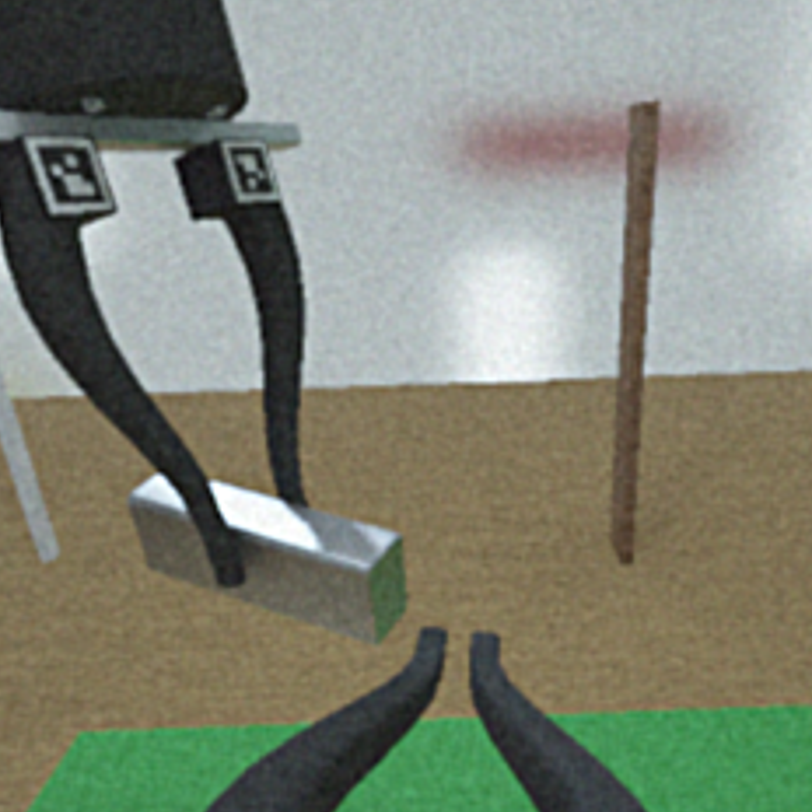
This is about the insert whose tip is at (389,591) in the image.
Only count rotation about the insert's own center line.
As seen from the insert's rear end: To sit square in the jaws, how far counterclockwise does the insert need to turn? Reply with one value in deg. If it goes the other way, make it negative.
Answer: 8
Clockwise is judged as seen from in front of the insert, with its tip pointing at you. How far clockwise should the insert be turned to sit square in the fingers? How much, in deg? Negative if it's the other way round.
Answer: 8
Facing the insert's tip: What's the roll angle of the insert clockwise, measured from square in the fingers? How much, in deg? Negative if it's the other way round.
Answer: -8
